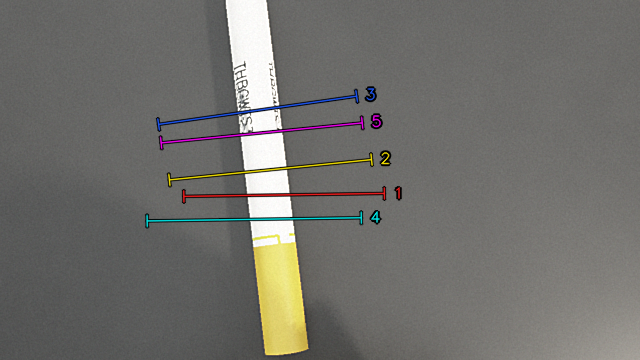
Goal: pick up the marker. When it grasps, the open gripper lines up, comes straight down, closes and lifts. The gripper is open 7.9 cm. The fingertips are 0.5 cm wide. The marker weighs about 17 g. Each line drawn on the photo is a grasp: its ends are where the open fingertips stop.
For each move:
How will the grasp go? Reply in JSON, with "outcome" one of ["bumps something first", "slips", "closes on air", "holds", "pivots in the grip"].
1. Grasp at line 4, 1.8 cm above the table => {"outcome": "closes on air"}
